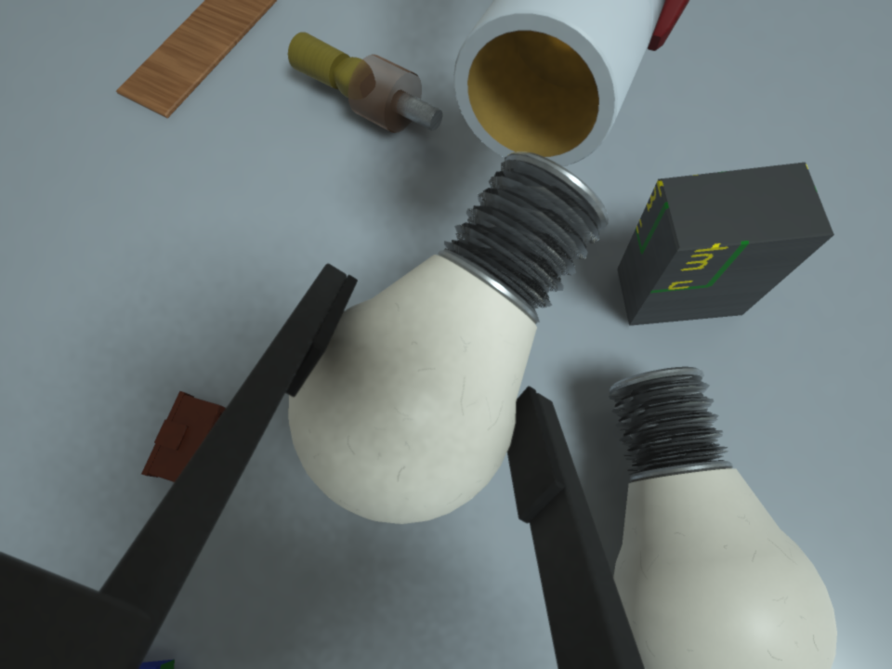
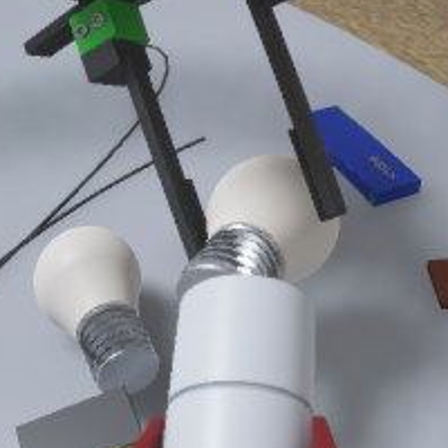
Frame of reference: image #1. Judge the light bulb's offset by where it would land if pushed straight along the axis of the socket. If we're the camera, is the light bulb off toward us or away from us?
away from us
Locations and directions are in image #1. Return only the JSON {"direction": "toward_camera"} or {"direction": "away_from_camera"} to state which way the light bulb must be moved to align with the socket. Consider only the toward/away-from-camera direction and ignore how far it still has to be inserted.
{"direction": "toward_camera"}
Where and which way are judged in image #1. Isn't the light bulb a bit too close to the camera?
No
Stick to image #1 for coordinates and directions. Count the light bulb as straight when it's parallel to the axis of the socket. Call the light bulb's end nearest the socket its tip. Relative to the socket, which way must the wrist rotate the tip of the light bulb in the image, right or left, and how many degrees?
Left, 8 degrees
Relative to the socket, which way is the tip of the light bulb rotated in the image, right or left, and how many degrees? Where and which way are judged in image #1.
Right, 8 degrees
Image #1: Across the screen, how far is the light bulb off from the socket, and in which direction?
13 mm to the right
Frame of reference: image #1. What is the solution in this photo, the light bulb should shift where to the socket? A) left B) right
A
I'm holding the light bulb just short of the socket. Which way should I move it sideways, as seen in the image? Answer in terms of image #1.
Left.
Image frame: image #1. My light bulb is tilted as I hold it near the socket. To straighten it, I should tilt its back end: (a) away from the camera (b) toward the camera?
b
